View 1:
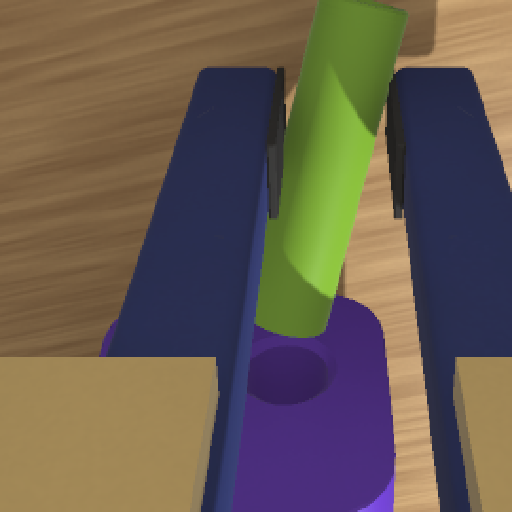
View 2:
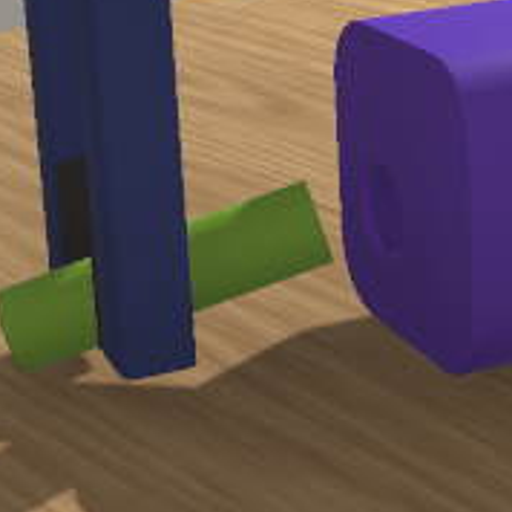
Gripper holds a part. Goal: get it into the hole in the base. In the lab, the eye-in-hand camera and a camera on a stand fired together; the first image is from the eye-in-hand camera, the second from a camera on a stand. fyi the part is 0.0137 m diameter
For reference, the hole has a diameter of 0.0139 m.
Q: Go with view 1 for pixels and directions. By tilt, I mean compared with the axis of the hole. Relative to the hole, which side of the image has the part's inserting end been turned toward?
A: Left
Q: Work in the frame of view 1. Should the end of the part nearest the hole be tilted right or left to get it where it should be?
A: right
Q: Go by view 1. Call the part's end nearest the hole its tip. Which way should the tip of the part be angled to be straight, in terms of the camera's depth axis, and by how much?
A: Away from the camera, 15°
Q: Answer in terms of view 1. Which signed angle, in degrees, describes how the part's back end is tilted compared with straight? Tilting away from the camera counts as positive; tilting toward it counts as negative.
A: +15°
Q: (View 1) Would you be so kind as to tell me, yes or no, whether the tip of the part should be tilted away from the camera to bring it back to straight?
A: Yes
